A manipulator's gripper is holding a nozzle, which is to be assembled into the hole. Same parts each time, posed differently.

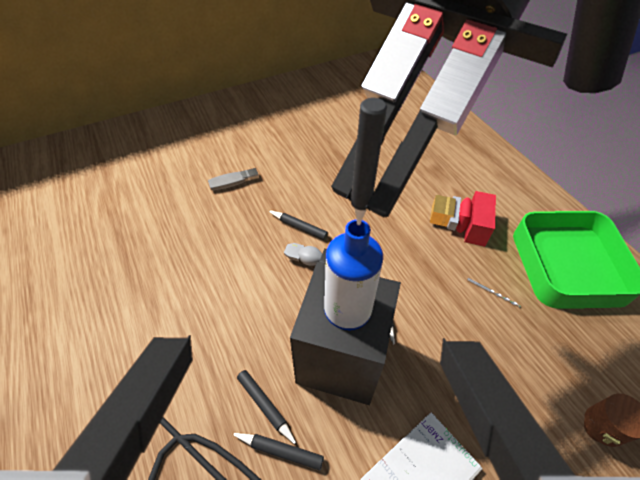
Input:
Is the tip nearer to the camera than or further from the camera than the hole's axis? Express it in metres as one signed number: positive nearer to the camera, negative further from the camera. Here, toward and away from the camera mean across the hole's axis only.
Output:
0.0000
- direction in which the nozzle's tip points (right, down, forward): [-0.01, 0.60, 0.80]

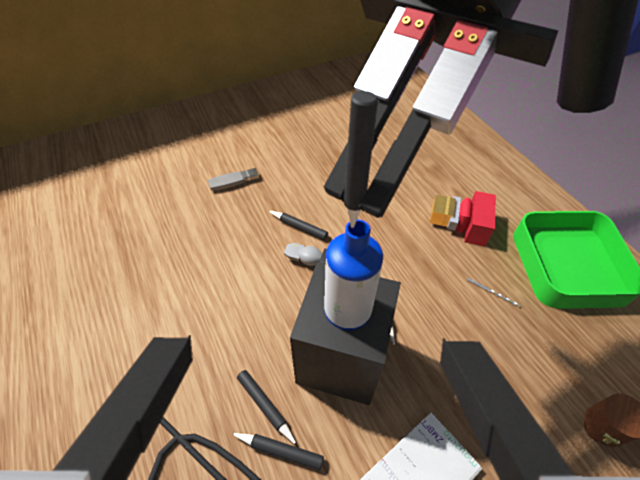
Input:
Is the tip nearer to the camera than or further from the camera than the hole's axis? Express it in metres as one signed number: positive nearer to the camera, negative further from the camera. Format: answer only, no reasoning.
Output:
0.0062
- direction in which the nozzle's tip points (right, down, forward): [-0.01, 0.66, 0.75]

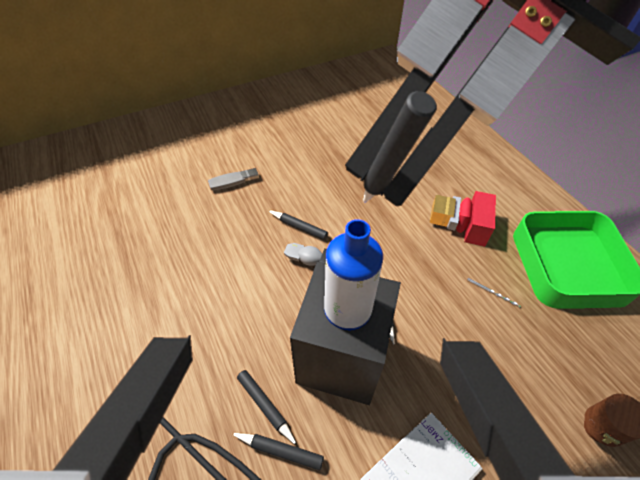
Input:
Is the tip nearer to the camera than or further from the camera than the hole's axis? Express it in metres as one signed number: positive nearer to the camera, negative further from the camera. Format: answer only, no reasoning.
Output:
0.0005
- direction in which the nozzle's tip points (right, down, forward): [-0.17, 0.36, 0.92]

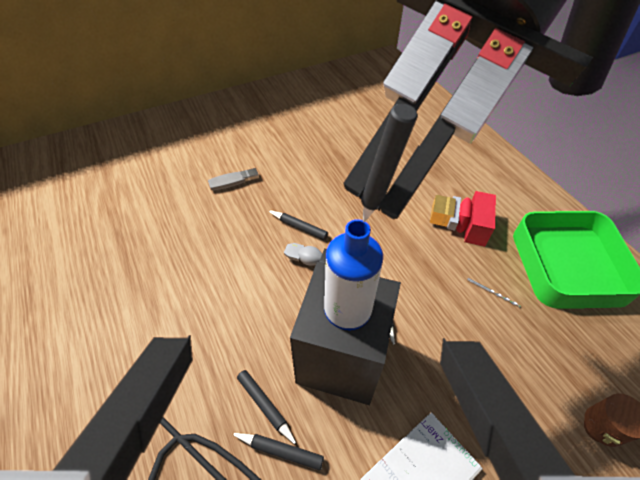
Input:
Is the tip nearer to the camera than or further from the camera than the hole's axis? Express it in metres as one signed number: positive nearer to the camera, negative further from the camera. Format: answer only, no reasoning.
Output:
-0.0022
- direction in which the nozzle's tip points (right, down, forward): [-0.13, 0.53, 0.84]

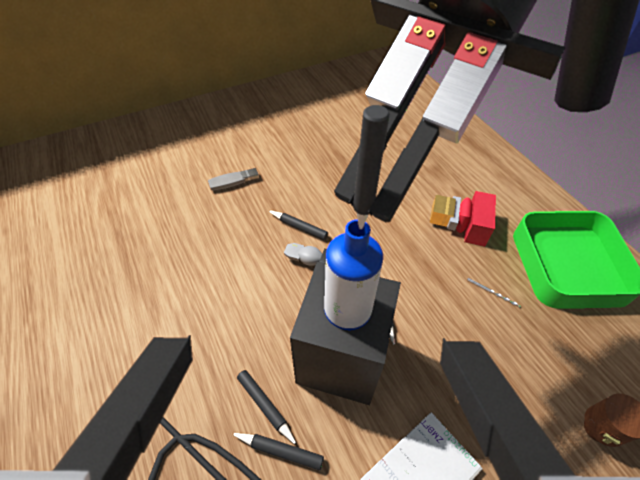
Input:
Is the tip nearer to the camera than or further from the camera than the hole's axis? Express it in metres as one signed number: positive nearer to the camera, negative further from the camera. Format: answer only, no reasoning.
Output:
0.0004
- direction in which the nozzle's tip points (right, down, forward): [-0.01, 0.60, 0.80]

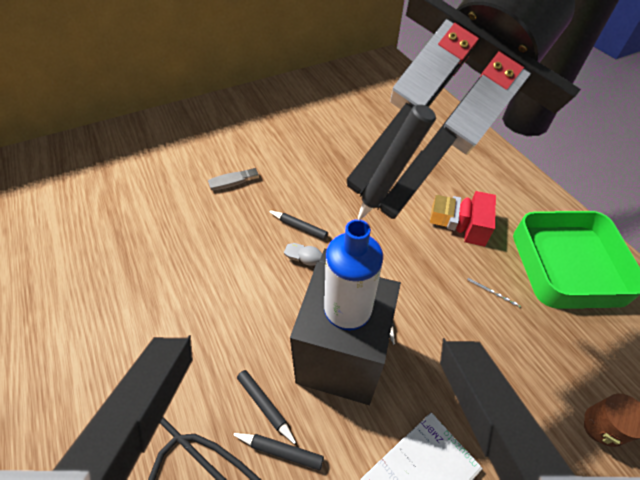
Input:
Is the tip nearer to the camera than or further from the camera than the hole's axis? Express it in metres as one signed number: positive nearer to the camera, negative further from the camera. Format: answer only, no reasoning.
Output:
-0.0053
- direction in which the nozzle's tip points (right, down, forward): [-0.29, 0.55, 0.78]

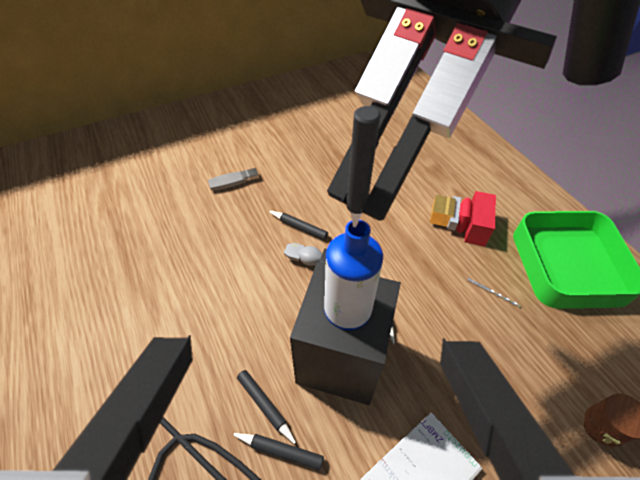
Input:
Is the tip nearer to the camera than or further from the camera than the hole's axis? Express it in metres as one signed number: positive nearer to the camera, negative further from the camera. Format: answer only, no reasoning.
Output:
-0.0010
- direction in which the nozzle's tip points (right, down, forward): [0.00, 0.58, 0.81]

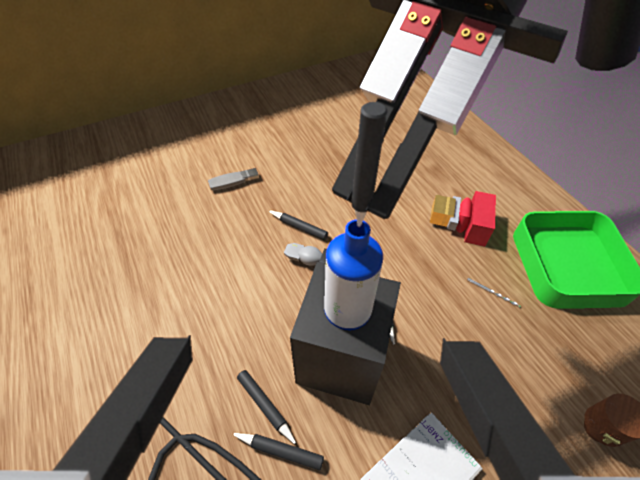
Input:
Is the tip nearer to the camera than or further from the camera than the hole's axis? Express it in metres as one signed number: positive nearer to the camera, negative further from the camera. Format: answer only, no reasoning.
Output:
-0.0010
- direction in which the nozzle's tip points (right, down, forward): [-0.01, 0.60, 0.80]
